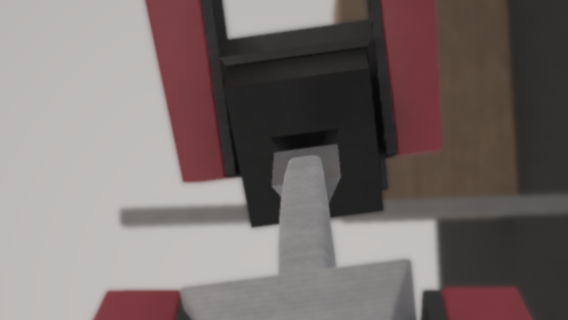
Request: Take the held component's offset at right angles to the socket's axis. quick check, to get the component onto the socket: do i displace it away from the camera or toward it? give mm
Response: away from the camera, 3 mm
